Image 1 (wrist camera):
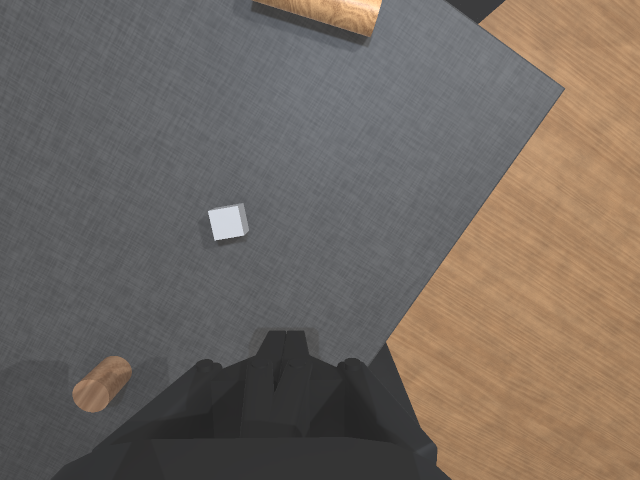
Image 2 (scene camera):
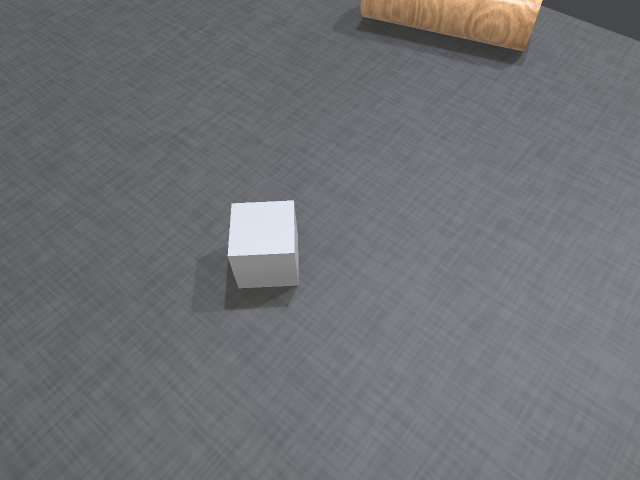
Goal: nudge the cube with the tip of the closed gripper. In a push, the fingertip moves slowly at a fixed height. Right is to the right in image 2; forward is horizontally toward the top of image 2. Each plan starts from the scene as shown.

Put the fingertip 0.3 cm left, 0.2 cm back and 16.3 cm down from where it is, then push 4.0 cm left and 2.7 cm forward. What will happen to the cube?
It slides, and turns clockwise by about 10° (seen from above).

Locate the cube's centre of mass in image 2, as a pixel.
(265, 245)

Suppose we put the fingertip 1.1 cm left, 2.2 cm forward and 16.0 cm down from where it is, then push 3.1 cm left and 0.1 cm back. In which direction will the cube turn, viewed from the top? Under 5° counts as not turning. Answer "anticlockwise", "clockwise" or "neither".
clockwise

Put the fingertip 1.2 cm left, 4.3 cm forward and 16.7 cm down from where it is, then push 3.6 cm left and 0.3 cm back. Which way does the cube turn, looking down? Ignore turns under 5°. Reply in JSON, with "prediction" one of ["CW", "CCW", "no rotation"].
{"prediction": "CCW"}

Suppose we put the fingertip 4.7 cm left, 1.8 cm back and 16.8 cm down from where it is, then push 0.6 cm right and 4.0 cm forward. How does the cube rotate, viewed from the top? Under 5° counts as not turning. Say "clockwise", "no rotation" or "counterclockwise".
counterclockwise
